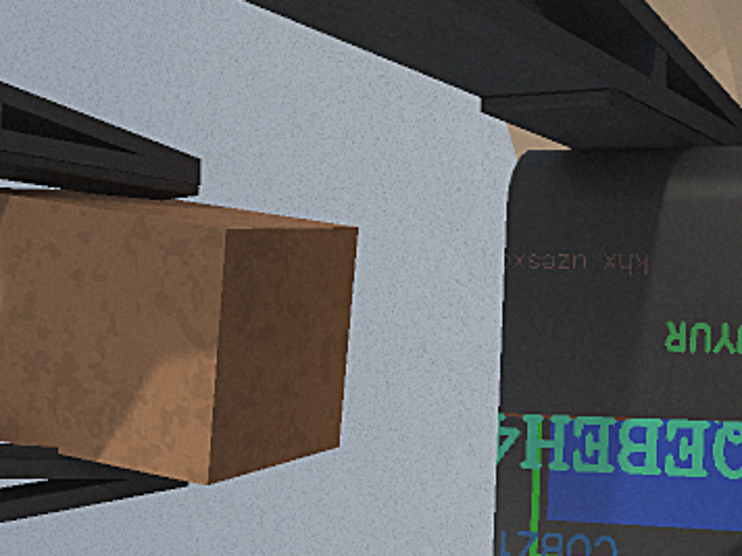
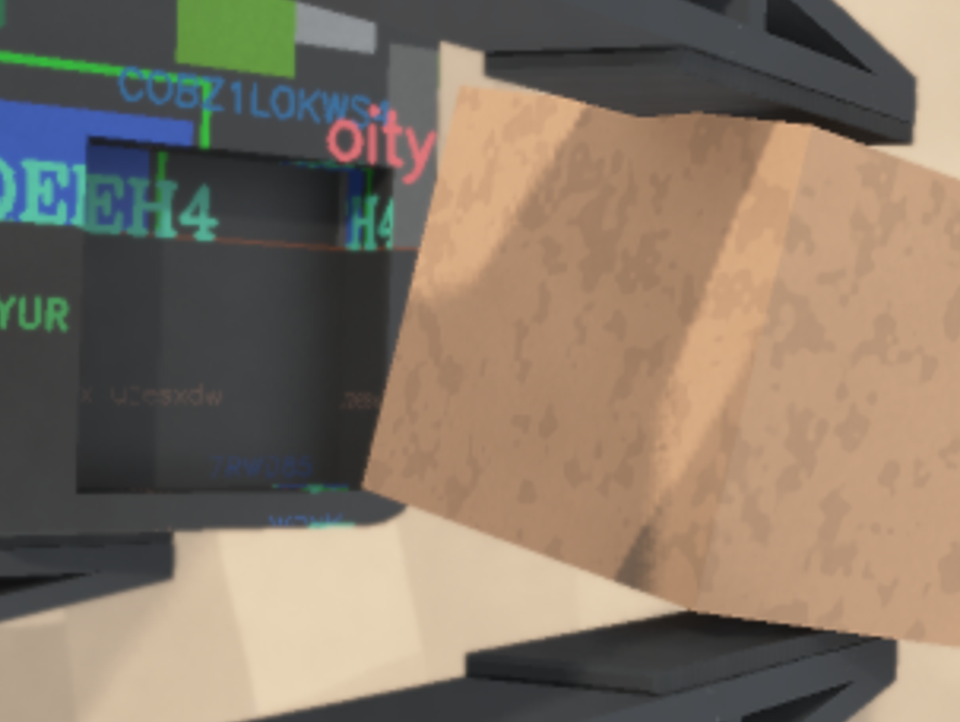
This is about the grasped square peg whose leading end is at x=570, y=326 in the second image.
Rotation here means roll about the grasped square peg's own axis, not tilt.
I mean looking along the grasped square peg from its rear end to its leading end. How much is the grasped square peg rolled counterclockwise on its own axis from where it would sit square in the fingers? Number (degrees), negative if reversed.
-9

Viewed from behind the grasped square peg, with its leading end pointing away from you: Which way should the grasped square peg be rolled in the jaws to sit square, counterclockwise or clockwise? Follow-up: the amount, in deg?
Counterclockwise, 9 degrees

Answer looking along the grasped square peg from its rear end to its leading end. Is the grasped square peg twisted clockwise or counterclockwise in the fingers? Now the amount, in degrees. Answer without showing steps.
Clockwise, 9 degrees

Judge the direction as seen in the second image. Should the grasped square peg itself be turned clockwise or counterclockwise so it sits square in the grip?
Counterclockwise
